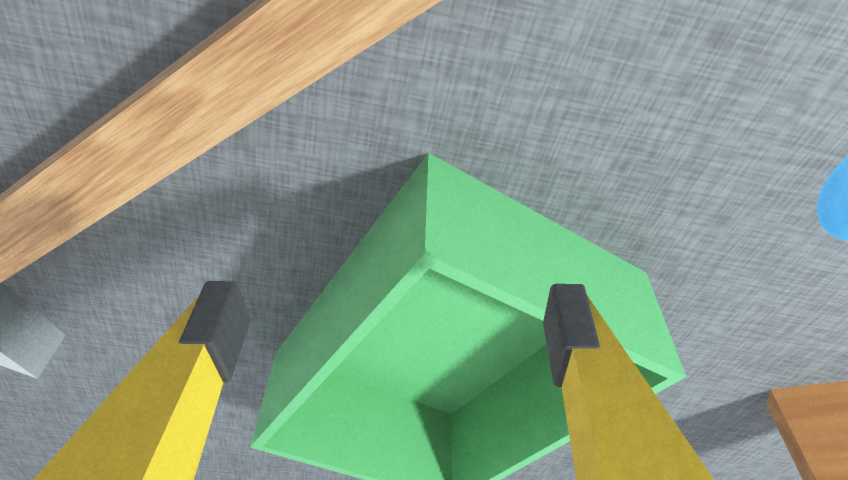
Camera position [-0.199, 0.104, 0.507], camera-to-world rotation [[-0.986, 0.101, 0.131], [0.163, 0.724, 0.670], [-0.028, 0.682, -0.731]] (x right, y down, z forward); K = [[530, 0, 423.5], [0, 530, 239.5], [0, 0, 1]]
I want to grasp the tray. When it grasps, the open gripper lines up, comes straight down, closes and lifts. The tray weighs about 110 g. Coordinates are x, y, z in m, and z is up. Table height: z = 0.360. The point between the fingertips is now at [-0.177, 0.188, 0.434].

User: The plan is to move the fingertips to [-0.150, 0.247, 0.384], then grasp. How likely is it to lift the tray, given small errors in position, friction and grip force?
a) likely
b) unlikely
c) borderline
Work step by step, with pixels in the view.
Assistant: Open fingertips: [277, 306] and [453, 308]
Their height above the table: 0.024 m
Way in: clear.
The fingers overlap it by 0.024 m from their tips.
Width at the pads: 0.012 m
Once gripped, the pads press on it head-on.
Weight: about 110 g
Center of mass: [443, 348], 0.050 m horizontally from the middle of where it's gripped
The pads can hold that.
Answer: a
